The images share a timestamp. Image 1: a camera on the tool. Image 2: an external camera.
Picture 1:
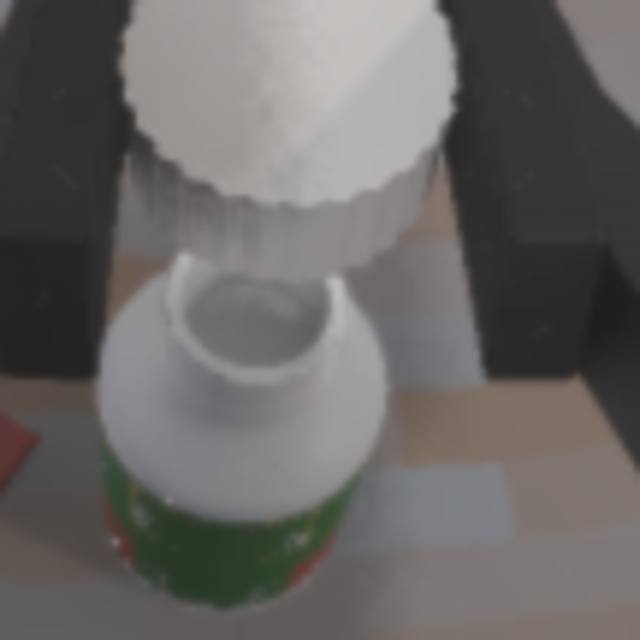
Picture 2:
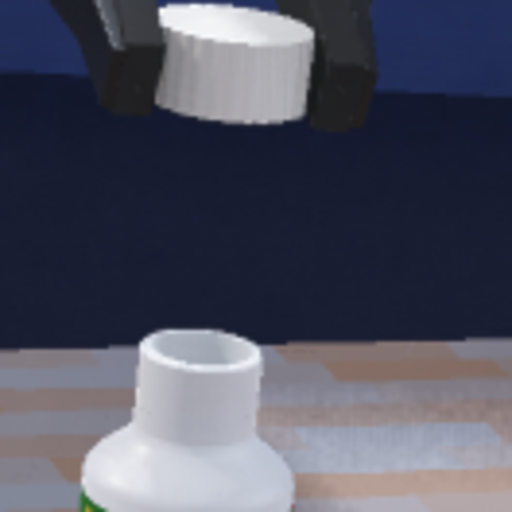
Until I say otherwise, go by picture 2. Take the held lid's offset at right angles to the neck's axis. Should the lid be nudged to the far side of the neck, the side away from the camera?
No
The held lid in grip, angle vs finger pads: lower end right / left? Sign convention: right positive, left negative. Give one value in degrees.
1
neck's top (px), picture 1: (256, 300)
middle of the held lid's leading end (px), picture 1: (281, 144)
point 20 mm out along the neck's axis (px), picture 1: (268, 219)
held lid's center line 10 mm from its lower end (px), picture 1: (287, 84)
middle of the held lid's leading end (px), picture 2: (223, 101)
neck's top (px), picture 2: (202, 348)
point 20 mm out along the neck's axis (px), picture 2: (212, 243)
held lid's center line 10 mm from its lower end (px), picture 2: (231, 46)
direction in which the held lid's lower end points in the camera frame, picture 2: [-0.10, 0.90, 0.41]
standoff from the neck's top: 44.6 mm
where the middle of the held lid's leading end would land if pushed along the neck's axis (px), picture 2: (199, 337)
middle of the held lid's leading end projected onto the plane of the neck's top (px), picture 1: (249, 343)
